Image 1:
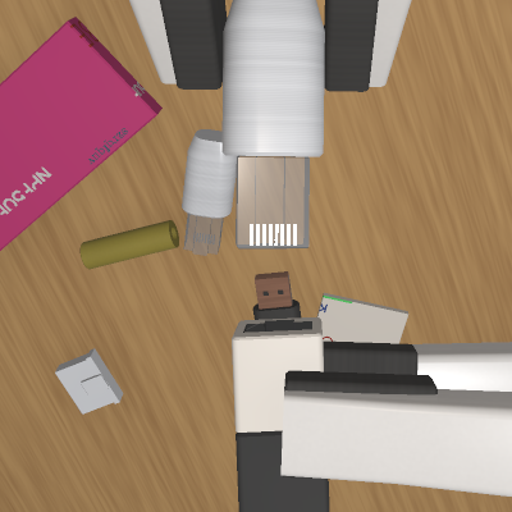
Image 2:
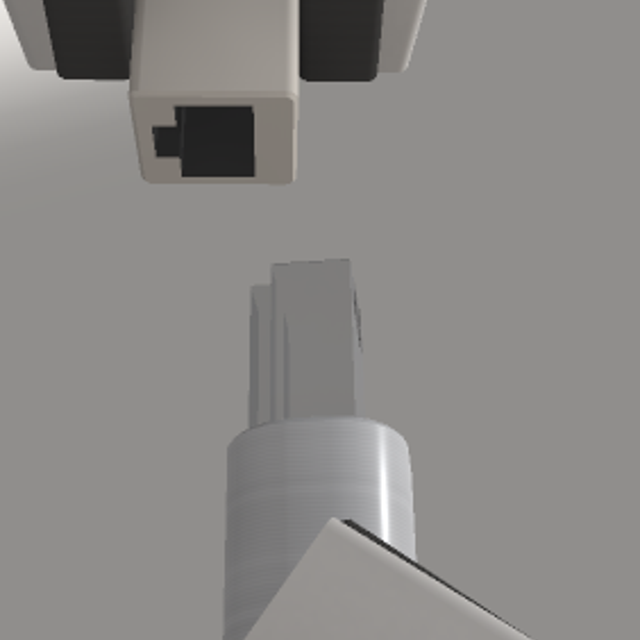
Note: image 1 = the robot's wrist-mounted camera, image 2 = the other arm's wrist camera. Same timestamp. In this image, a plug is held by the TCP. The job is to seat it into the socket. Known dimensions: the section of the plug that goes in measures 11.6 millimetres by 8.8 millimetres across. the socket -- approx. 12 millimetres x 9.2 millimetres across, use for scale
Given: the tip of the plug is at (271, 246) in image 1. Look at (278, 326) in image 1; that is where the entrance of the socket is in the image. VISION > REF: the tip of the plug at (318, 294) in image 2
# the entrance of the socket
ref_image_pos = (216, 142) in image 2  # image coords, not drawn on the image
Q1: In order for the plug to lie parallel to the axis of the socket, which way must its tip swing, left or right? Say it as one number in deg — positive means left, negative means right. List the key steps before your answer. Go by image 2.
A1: Tip at (318, 294)
20 mm back along its center line: (321, 516)
If it were straight, that would be at (320, 521)
The difference has a component of 1.0 px right
At about 12.71 px/mm, that's 1.0 / 12.71 = 0.1 mm
Its tail end leans asin(0.1 / 20) = 0° that way
So: 0

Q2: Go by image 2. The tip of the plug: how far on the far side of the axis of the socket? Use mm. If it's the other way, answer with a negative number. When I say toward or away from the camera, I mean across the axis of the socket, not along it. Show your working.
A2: Image 2: tip at (318, 294), socket at (216, 142)
Image 1: tip at (271, 246), socket at (278, 326)
Let g be the gap along the axis, d the offset away from image 2's camera, and s the offset to the right in image 2
s ≈ 9.2 mm
In image 2 it looks 12.7 mm out along the axis: 0.84 g + 0.54 d - 0.02 s = 12.7
In image 1 it looks -0.6 mm across the axis (right is positive): -1.0 d - 0.06 s = -0.6
Solving: g = 15.3 mm, d = 0.0 mm
So: 0.0

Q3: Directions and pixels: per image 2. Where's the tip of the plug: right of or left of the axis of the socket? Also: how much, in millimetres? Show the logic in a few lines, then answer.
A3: Tip at (318, 294), socket at (216, 142)
Gap along the axis ≈ 15.3 mm
Pushed straight in, it lands at (316, 144)
Its miss has a component of 100.6 px right
Scale that way ≈ 10.92 px/mm
Offset = 100.6 / 10.92 = 9.2 mm
So: Right, 9.2 mm

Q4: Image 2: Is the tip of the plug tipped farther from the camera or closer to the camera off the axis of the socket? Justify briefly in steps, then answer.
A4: If it were straight, the plug would be seen about 64° from end-on
It's seen about 60° from end-on
Its tail end leans 64 - 60 = 4° closer to the camera, so its tip points farther from the camera
So: Farther

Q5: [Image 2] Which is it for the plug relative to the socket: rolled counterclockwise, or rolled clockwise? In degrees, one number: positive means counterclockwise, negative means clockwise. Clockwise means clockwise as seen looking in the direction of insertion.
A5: 8

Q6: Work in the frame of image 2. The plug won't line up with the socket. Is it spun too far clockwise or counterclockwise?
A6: It's spun 8° too far counterclockwise.

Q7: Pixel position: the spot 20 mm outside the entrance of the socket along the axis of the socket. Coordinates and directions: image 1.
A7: (273, 214)

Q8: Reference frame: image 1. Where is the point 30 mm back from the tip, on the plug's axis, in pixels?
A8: (273, 65)

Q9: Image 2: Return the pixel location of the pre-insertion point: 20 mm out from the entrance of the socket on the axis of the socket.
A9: (209, 342)

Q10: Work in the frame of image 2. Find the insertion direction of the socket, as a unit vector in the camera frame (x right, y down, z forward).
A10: [0.00, -0.86, 0.50]

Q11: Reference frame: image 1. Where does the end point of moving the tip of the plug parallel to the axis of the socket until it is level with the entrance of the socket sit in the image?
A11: (275, 338)

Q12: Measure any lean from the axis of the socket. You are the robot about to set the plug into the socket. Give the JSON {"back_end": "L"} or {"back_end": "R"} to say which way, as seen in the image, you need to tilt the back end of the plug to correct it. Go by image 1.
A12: {"back_end": "L"}
